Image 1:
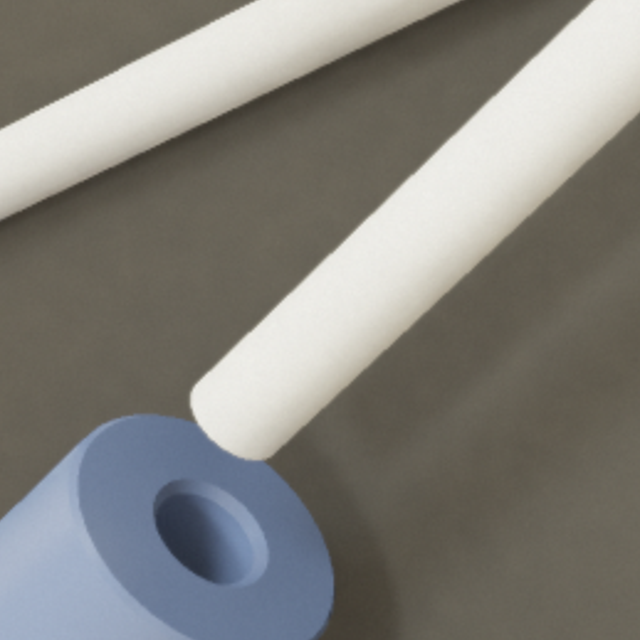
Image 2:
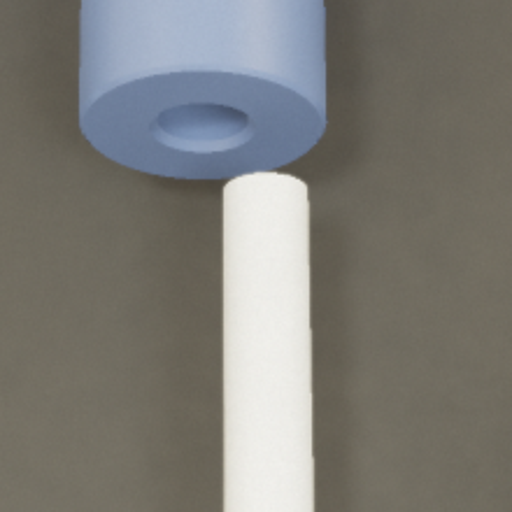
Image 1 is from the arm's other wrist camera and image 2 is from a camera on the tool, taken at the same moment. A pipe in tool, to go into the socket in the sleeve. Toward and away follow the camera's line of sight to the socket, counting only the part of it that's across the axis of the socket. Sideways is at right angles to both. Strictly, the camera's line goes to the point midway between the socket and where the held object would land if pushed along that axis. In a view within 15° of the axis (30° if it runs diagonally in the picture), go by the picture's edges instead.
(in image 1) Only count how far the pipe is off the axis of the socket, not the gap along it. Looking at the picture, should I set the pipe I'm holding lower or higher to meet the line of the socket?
lower
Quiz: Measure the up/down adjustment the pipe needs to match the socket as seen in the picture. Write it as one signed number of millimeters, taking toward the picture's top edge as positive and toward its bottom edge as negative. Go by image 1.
-4.5 mm
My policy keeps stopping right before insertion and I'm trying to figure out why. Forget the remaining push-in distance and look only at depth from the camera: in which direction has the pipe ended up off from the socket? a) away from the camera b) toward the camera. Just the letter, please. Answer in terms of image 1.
a
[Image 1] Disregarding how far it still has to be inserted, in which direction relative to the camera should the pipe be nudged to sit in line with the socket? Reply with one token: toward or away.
toward
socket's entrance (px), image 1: [211, 532]
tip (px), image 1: [236, 418]
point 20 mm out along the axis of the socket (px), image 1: [402, 354]
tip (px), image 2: [265, 191]
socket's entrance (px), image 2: [202, 128]
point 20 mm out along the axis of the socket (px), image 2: [202, 352]
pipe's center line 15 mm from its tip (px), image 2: [267, 361]
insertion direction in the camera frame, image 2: [-0.01, -0.96, 0.27]
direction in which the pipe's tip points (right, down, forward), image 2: [-0.01, -0.96, 0.27]
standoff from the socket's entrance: 6.0 mm
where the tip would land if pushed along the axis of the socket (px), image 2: [264, 125]
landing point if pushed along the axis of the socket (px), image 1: [181, 470]
